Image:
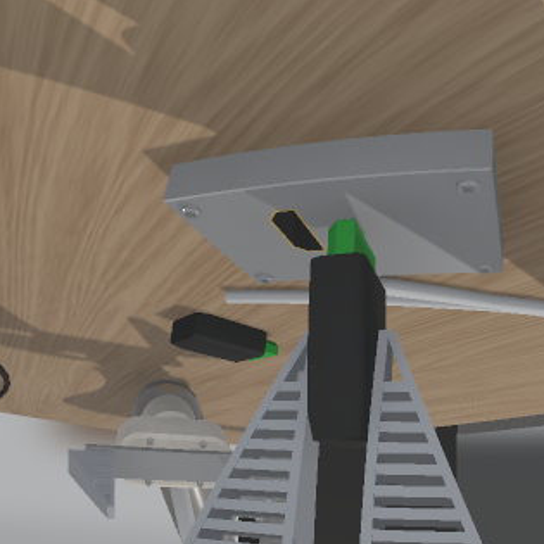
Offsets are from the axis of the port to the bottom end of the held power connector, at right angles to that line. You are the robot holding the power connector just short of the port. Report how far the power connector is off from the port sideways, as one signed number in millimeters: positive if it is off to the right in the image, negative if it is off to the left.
+14.5 mm
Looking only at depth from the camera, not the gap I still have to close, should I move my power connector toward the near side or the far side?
Toward the far side.
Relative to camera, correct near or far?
Far
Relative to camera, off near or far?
Near
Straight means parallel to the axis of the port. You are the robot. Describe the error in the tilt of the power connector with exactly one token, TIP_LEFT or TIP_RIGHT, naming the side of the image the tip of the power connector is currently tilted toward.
TIP_LEFT
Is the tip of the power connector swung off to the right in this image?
No.
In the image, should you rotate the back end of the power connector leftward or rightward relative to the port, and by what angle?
Leftward, 3.7°
